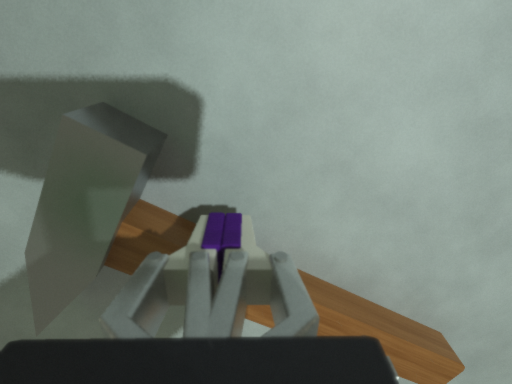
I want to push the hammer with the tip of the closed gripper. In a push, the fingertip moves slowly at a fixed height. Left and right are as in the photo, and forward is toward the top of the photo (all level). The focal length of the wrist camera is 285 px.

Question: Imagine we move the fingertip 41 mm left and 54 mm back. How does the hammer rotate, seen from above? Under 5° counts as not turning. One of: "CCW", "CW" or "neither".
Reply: CW

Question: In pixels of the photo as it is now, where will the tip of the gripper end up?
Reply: [154, 315]

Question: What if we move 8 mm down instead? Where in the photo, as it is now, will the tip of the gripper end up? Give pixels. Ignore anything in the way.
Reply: [227, 221]
